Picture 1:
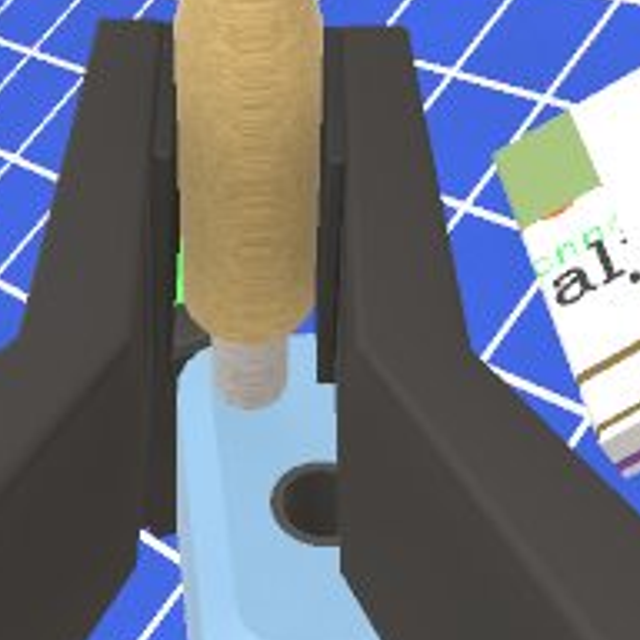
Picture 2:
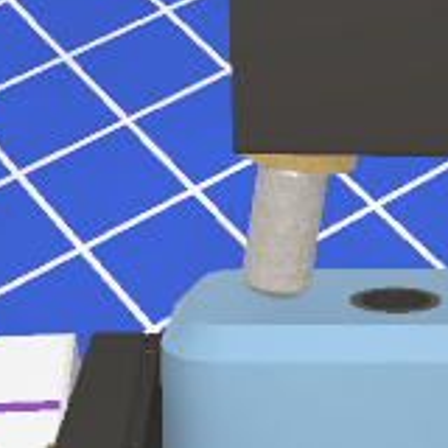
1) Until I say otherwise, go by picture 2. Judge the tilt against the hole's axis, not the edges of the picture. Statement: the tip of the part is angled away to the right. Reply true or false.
false
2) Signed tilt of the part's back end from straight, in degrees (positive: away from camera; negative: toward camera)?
-3°
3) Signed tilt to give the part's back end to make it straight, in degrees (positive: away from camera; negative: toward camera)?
+3°
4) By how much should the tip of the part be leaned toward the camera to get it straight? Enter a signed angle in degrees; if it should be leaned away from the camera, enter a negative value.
3°
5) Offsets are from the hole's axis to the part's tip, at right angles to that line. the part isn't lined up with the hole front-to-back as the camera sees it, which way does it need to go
back, away from the camera
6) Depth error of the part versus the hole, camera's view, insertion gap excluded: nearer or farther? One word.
nearer
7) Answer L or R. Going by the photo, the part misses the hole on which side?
L
